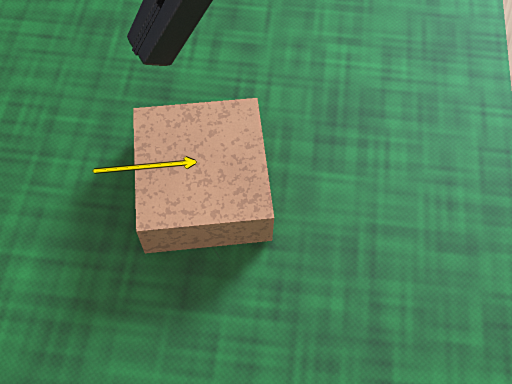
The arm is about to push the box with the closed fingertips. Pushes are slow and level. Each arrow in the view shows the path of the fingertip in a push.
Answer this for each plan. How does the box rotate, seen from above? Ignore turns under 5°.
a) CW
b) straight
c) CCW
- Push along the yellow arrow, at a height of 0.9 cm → a
